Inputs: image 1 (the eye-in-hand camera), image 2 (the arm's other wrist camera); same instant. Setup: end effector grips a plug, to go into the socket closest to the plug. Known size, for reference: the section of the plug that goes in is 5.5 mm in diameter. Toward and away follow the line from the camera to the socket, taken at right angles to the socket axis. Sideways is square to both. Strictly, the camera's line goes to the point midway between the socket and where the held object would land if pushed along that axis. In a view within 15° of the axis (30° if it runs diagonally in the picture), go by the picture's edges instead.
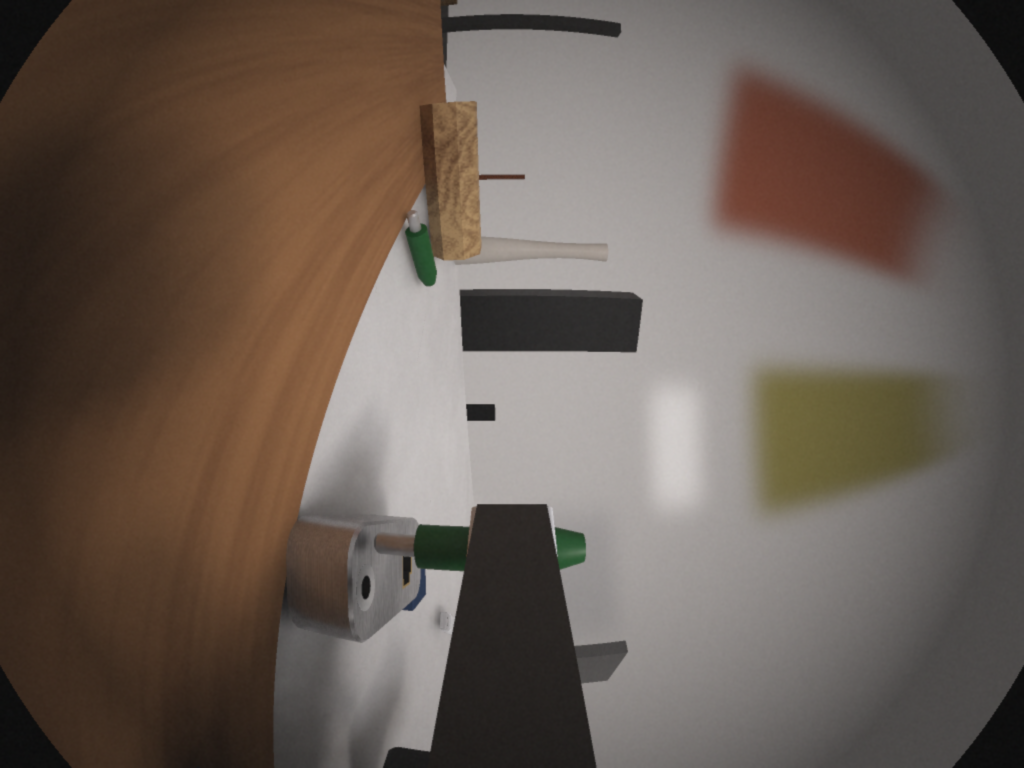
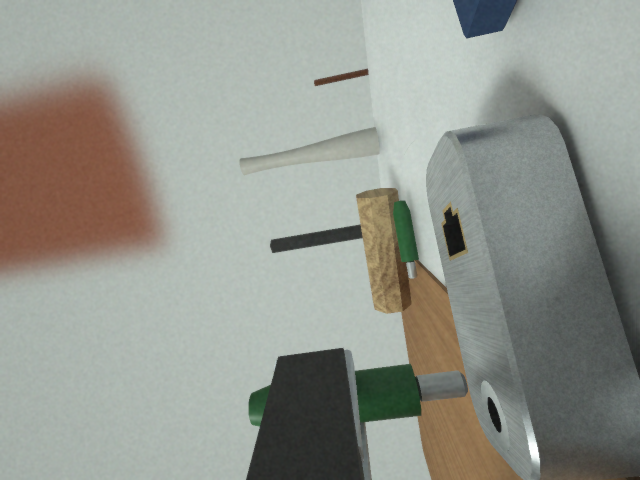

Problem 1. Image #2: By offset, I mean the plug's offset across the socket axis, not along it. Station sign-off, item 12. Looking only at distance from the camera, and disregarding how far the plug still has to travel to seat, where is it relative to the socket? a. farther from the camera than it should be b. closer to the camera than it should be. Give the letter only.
a

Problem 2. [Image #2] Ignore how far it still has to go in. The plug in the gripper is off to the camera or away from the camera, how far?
Away from the camera, 9.7 mm.

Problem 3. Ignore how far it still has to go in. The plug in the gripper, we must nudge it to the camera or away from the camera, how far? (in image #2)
To the camera, 9.7 mm.

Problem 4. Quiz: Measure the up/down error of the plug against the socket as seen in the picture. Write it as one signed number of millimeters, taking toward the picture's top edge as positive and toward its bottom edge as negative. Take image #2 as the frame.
+6.3 mm
